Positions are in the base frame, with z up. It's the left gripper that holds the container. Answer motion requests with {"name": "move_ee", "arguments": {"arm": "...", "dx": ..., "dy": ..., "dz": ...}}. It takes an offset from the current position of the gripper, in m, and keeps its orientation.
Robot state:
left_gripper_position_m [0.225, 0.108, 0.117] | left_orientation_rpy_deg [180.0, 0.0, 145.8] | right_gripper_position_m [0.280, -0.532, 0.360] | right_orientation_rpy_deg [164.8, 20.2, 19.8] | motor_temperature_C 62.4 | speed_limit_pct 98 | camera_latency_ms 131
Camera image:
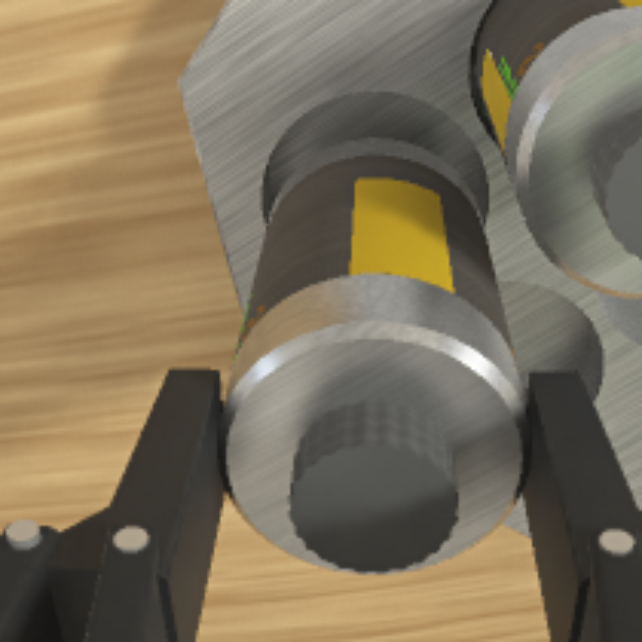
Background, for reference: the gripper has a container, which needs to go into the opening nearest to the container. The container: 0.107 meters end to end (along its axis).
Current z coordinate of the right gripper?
0.360 m

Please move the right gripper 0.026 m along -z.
{"name": "move_ee", "arguments": {"arm": "right", "dx": 0.000, "dy": 0.000, "dz": -0.026}}

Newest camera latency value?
131 ms
